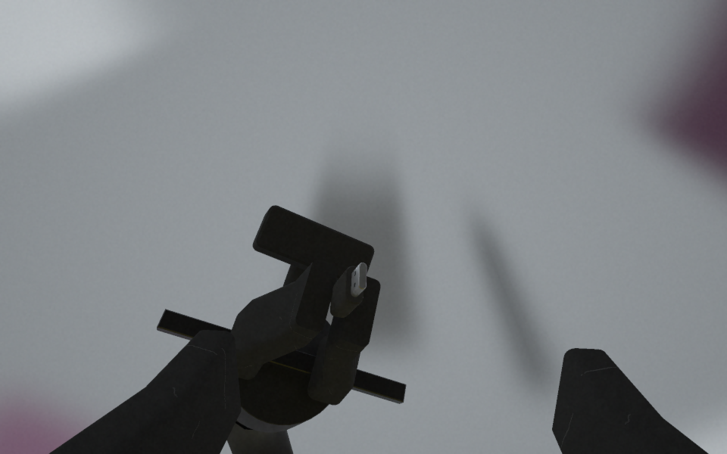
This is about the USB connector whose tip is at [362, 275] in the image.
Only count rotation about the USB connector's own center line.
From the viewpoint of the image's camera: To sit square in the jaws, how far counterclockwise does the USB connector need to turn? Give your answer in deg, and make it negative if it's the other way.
-11
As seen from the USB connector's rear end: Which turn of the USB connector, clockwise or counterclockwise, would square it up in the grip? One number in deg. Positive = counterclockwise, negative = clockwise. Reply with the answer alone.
11
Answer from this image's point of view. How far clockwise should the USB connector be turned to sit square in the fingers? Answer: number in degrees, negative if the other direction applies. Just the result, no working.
11
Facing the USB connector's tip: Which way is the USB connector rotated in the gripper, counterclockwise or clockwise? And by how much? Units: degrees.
counterclockwise, 11°
